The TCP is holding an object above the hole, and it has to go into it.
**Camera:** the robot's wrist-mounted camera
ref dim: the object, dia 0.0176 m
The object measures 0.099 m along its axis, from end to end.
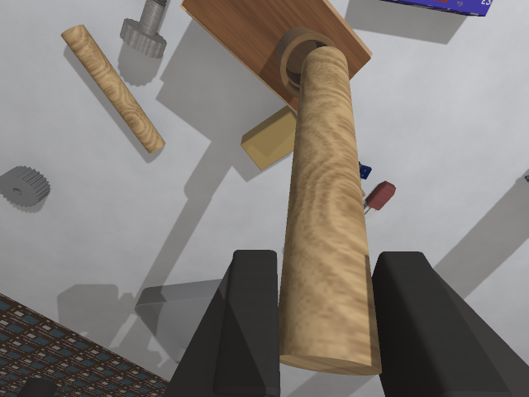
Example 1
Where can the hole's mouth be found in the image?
(309, 68)

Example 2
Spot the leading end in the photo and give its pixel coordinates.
(324, 70)

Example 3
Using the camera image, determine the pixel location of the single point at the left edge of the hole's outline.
(286, 68)

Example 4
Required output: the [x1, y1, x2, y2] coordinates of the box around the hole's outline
[286, 41, 333, 93]

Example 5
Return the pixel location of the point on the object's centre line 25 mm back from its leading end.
(324, 107)

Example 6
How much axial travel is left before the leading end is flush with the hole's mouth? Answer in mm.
Can't tell exactly from nearly end-on: probably 0 to 10 mm. A side view would settle it.

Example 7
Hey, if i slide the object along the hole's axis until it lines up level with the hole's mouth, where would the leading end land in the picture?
(322, 68)

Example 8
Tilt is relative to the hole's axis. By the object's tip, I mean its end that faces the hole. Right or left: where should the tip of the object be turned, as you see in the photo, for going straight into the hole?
left

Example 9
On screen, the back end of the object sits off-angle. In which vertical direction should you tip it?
Up

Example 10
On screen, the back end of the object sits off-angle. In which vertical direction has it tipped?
Down
